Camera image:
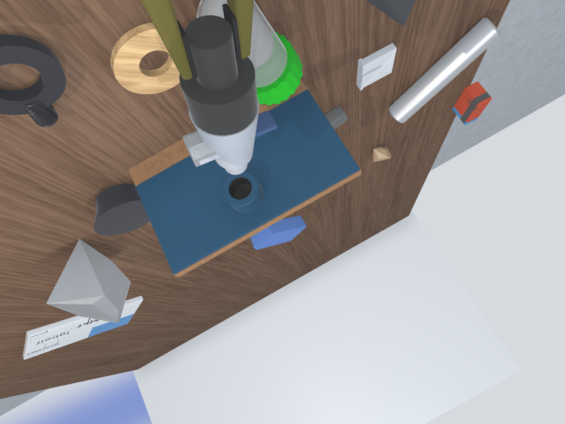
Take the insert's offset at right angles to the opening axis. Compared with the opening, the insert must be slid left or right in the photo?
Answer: Left
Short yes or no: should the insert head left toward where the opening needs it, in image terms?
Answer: Yes
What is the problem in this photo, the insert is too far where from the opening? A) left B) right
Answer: B
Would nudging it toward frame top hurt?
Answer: Yes
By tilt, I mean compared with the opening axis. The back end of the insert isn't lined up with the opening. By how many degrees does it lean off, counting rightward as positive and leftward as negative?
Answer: +9°
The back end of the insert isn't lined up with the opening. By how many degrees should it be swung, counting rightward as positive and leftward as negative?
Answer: -9°
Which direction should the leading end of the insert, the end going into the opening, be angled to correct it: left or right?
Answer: right
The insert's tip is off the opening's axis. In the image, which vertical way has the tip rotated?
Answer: Down
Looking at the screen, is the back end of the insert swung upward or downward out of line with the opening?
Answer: upward
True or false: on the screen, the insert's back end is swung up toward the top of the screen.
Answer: True
